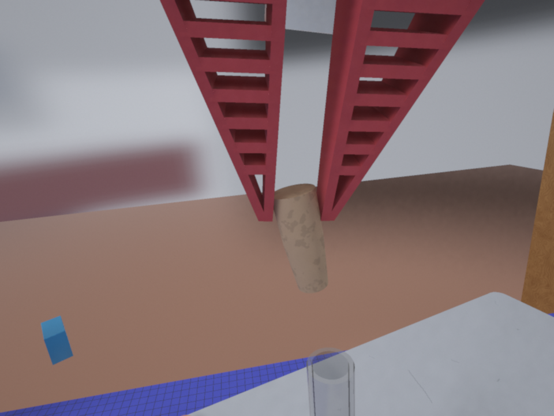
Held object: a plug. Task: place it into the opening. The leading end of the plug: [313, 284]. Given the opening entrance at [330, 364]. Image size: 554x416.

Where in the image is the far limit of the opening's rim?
[329, 351]
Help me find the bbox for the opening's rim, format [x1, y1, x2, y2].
[311, 351, 349, 379]
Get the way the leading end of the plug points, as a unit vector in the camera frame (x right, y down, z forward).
[0.22, 0.92, 0.31]
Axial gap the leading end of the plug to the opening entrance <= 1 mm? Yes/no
no
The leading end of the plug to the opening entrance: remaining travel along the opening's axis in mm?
36.5 mm
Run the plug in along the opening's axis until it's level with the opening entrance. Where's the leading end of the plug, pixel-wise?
[317, 366]
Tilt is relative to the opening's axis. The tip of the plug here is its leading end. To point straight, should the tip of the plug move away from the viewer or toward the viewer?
toward
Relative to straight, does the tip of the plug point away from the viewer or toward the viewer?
away
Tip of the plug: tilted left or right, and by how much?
Right by 8°
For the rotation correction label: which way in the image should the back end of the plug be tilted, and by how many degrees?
Right, 8°
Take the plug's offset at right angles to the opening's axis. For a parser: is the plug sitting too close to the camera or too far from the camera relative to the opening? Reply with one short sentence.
It is too close to the camera.
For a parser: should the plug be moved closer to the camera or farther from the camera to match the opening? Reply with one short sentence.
It should be moved farther from the camera.
